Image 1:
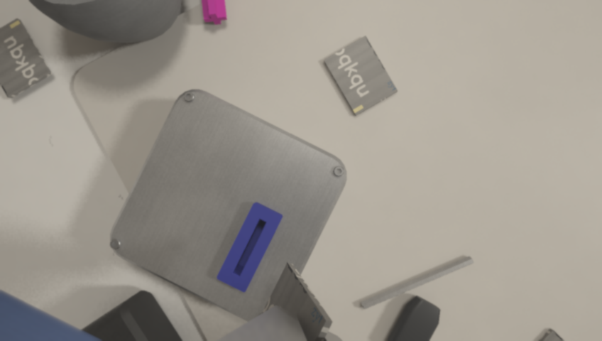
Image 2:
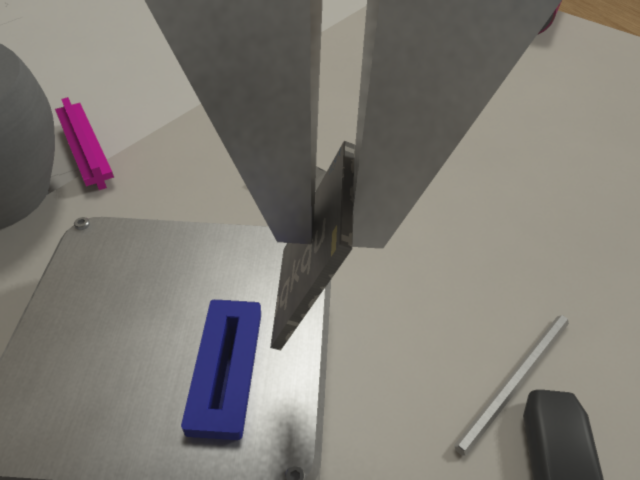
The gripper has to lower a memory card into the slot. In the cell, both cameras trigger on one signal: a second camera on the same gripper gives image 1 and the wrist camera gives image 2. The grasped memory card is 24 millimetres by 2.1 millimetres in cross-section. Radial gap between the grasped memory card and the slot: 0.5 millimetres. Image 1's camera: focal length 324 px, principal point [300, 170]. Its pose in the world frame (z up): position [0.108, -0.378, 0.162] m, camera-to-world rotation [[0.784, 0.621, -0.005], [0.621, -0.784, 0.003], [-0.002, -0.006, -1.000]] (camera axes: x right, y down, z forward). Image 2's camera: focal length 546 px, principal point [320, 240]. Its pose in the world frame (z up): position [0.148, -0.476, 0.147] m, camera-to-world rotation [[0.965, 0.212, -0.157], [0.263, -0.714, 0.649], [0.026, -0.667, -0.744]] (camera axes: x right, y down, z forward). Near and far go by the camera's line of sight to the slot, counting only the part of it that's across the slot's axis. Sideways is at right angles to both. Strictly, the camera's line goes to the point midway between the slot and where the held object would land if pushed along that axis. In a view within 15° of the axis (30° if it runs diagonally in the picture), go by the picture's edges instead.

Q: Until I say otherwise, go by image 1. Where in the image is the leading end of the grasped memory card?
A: [273, 296]

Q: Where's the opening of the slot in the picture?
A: [249, 247]

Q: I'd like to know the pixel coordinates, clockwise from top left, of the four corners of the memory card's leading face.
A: [287, 261], [292, 263], [259, 330], [253, 329]

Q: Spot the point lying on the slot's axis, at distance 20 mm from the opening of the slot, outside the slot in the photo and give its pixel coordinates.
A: [240, 260]

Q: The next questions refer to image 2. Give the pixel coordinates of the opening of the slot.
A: [224, 359]

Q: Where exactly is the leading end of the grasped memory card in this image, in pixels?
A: [281, 297]

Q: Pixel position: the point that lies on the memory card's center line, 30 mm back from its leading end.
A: [343, 197]

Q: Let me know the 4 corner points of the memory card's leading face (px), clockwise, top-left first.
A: [283, 250], [292, 252], [280, 351], [269, 348]

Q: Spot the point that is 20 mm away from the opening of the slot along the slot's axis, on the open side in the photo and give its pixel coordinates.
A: [214, 313]

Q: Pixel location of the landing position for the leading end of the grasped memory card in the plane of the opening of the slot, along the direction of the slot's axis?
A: [285, 371]

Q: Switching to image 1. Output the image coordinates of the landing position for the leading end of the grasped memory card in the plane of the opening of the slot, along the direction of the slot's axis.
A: [279, 268]

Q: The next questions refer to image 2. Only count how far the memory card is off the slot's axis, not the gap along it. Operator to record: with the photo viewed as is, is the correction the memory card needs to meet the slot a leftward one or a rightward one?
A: Leftward

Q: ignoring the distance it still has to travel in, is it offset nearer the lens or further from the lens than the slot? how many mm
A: nearer the lens, 5.8 mm

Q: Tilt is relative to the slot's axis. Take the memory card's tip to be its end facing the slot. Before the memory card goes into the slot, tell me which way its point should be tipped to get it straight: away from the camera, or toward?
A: Toward

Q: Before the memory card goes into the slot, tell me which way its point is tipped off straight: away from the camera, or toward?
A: Away

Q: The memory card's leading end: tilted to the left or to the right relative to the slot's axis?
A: Left

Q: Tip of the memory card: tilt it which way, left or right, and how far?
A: 20° to the right

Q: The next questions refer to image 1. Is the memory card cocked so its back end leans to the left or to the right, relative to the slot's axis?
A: Right
